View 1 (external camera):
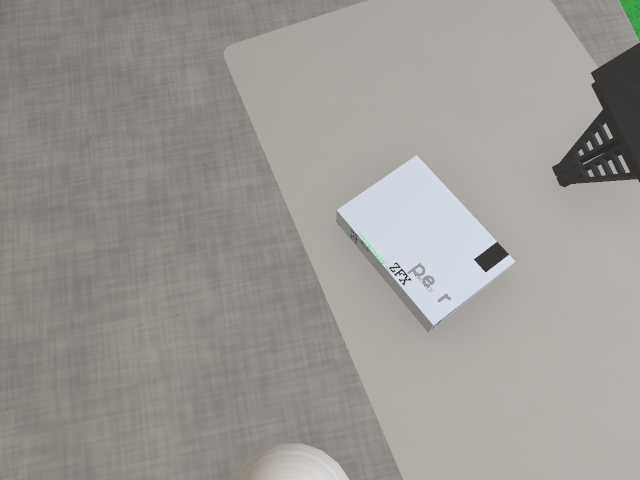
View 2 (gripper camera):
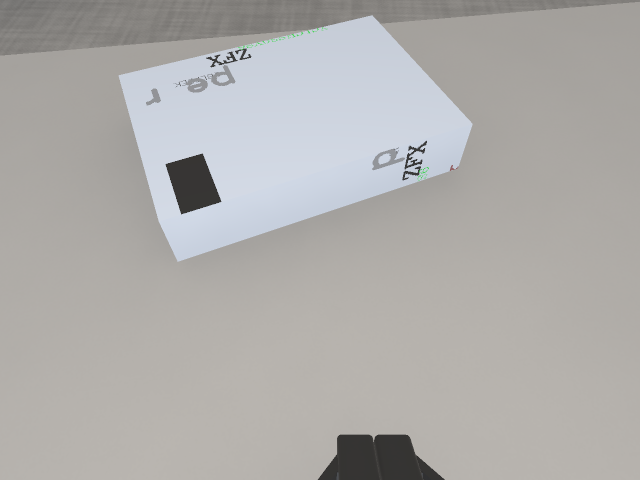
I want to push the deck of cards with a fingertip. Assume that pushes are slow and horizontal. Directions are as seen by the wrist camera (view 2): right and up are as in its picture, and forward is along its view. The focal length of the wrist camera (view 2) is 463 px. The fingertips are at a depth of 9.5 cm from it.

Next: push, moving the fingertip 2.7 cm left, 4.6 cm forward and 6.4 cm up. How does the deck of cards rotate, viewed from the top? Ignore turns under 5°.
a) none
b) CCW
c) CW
c

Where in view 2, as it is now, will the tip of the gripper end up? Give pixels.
(267, 170)

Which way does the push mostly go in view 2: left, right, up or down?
up
